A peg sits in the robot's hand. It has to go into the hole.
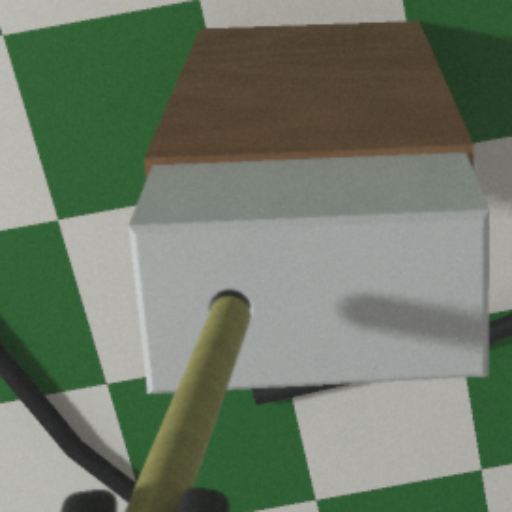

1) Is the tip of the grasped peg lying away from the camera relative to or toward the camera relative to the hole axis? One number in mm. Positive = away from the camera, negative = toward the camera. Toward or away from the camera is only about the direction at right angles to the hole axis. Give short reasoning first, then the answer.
Leading end at [231, 313], hole at [230, 309]
Gap along the axis ≈ 10.2 mm
Pushed straight in, it lands at [235, 288]
Its miss has a component of 21.1 px toward the camera
Scale that way ≈ 5.35 px/mm
Offset = 21.1 / 5.35 = 3.9 mm
Answer: -3.9
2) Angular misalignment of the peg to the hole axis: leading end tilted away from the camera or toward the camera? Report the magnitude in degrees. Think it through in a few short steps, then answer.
If it were straight, the peg would be seen about 25° from end-on
It's seen about 25° from end-on
Its tail end leans 25 - 25 = 0°
Answer: 0°
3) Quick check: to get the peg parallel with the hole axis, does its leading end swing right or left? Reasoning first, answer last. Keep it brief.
Leading end at [231, 313]
50 mm back along its center line: [170, 473]
If it were straight, that would be at [207, 478]
The difference has a component of 37.9 px left
At about 8.13 px/mm, that's 37.9 / 8.13 = 4.7 mm
Its tail end leans asin(4.7 / 50) = 5° that way, so its leading end points right
Answer: left
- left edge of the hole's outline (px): [210, 306]
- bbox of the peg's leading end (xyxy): [215, 298, 247, 327]
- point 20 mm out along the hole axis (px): [223, 361]
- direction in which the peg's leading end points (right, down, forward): [0.02, -0.36, 0.93]
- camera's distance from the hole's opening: 21.0 cm
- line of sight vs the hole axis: 24°
